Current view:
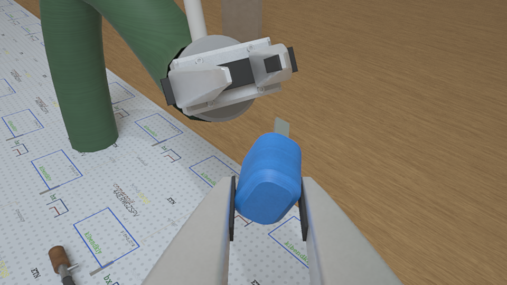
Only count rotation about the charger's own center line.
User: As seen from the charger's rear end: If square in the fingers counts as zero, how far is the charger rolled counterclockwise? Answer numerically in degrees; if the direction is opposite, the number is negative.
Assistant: -28
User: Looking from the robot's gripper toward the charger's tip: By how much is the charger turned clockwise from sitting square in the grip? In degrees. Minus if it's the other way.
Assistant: 28
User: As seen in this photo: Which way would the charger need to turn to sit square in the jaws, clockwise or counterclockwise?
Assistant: Counterclockwise
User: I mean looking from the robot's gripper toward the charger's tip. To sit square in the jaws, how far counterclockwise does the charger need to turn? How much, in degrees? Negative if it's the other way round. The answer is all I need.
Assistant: 28
